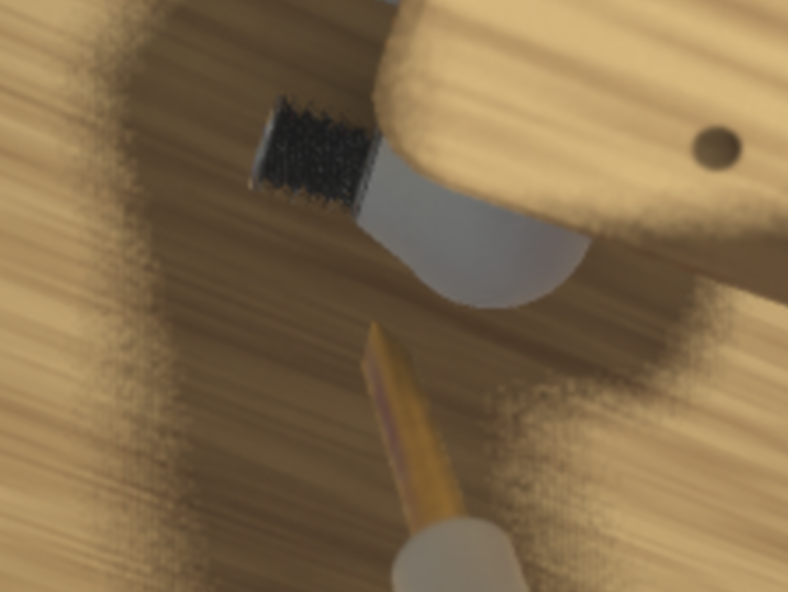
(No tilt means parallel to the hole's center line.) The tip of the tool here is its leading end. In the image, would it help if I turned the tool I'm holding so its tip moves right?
Yes

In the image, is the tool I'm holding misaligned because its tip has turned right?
No

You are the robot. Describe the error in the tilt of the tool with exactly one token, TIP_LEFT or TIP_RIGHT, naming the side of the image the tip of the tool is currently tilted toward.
TIP_LEFT

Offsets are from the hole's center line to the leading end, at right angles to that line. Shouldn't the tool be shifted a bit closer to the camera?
Yes

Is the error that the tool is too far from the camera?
Yes

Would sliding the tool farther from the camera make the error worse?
Yes

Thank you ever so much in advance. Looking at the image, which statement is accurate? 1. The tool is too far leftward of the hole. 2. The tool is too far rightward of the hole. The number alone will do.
1

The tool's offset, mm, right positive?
-28 mm
